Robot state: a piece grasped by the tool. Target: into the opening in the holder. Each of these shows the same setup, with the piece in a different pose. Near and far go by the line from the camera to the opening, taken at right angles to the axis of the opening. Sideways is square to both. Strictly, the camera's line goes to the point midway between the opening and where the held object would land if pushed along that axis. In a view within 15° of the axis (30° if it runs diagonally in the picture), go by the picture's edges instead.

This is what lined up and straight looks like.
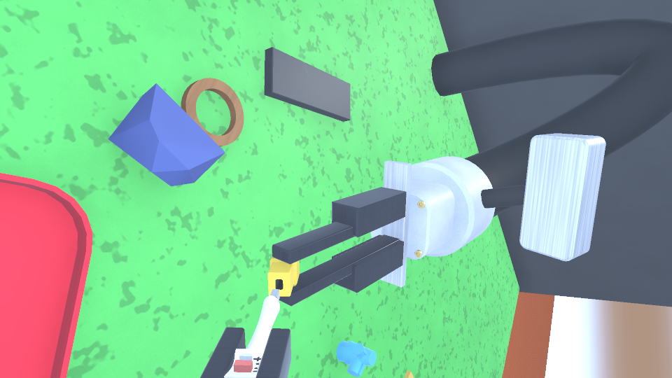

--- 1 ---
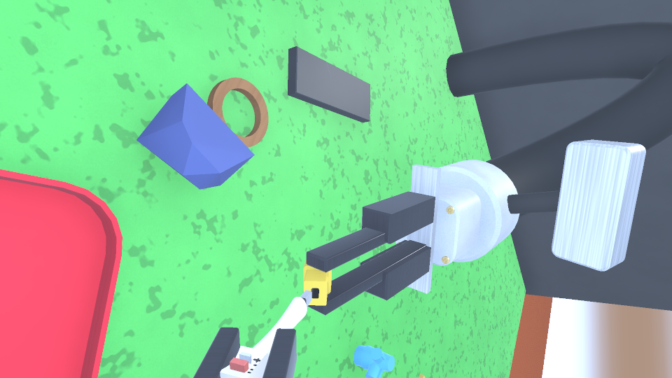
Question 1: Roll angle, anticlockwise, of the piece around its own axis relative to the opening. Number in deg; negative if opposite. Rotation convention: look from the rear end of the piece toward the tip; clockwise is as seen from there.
0.8
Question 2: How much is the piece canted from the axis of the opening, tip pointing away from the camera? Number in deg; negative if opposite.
-3.2
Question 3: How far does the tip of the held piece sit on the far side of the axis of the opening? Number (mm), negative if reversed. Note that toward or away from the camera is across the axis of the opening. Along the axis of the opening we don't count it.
-1.4
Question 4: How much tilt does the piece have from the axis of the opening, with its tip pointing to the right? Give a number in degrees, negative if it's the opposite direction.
16.7
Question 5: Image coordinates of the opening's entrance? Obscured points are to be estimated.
(315,293)
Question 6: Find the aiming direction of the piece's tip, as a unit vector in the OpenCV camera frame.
[0.32, -0.24, 0.92]

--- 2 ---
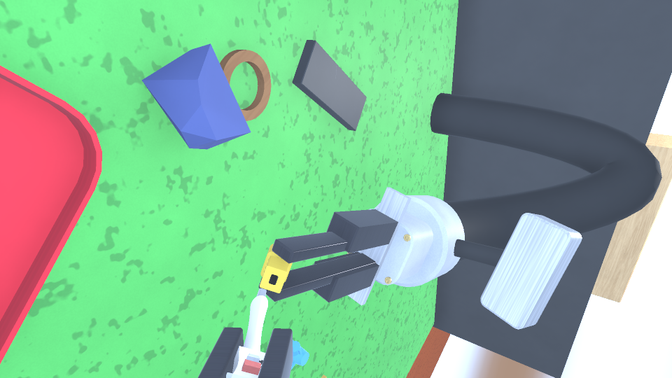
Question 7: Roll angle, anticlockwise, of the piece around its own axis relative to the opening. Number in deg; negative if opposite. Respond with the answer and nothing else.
-0.7
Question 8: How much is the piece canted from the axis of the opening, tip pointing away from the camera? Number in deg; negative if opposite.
1.9
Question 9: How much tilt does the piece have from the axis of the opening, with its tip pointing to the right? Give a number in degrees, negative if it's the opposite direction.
-3.4
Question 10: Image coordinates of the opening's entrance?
(273,279)
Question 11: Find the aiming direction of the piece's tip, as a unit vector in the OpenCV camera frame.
[-0.09, -0.24, 0.97]

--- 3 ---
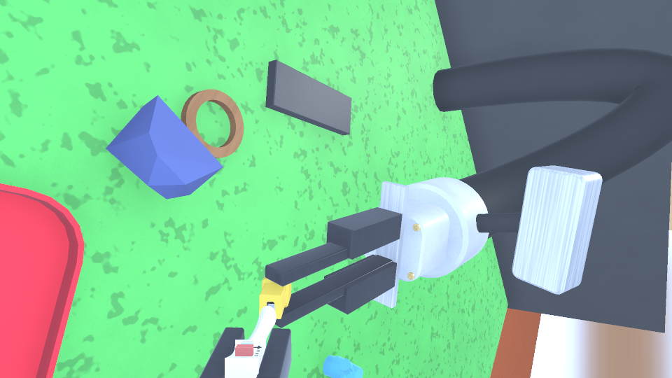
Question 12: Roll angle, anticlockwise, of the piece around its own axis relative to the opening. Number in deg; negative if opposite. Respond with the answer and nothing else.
3.3
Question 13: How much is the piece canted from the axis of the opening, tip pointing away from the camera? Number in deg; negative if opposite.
11.6
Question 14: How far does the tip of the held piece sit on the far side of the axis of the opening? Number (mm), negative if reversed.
-2.8
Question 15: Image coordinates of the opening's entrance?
(270,306)
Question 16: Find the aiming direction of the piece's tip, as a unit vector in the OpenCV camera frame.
[-0.01, -0.03, 1.00]

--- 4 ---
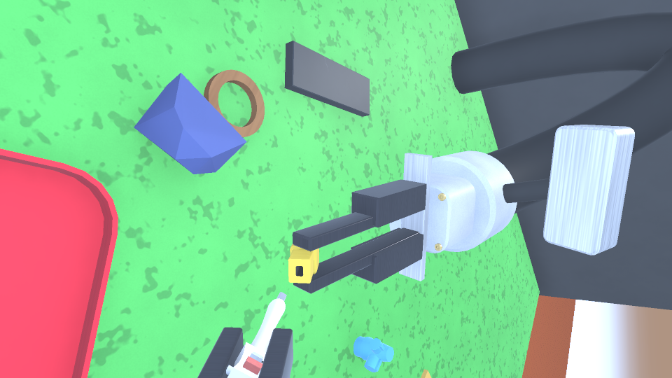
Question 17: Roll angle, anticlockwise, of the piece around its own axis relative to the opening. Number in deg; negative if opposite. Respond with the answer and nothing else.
-28.6
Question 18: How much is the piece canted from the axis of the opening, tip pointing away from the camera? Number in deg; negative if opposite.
2.0
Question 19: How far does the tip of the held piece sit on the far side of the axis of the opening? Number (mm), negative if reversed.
9.2
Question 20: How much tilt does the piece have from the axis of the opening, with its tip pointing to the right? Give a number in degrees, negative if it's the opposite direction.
1.0
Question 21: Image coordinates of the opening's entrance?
(299,271)
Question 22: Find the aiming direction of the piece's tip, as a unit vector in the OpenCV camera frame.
[0.07, -0.19, 0.98]

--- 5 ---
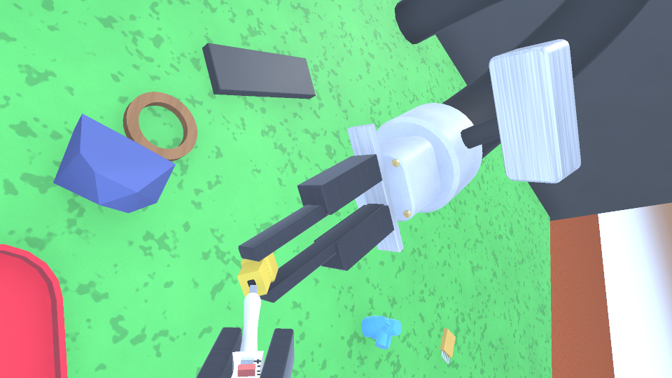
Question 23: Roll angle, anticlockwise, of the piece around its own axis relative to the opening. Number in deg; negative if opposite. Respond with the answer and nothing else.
-19.9
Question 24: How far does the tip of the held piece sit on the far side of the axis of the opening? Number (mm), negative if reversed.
0.8
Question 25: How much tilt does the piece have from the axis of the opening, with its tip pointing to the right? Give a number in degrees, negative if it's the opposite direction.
-9.2
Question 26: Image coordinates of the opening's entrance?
(252,284)
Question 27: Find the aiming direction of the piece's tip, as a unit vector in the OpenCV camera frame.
[-0.16, -0.30, 0.94]

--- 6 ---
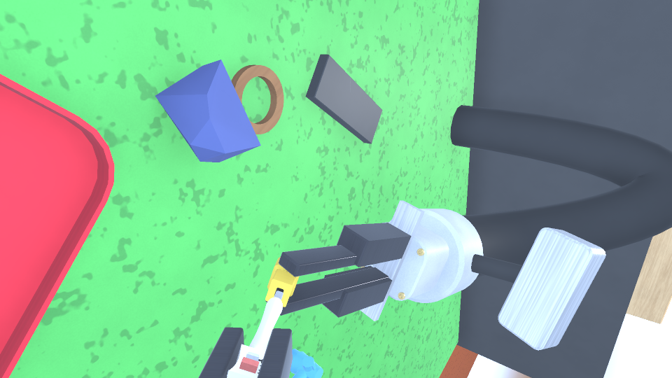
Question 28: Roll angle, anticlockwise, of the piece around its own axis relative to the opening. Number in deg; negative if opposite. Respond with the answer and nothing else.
1.9
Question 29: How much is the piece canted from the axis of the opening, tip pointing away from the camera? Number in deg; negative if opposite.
0.6
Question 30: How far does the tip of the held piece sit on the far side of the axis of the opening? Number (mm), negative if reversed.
-4.3
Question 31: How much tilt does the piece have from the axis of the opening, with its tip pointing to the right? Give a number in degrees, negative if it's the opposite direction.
1.1
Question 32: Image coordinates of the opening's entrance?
(278,293)
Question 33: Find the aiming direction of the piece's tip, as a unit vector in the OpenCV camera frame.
[0.05, -0.21, 0.98]

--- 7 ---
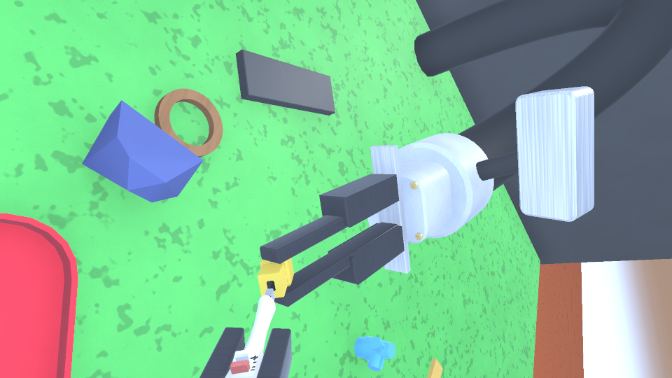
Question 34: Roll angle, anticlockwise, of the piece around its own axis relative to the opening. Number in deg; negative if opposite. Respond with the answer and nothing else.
1.5
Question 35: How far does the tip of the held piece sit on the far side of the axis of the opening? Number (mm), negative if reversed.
1.9
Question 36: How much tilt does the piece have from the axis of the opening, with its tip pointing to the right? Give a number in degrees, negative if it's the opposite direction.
-2.0
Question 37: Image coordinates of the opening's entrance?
(271,286)
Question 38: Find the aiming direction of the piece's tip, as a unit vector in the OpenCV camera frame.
[-0.02, -0.24, 0.97]
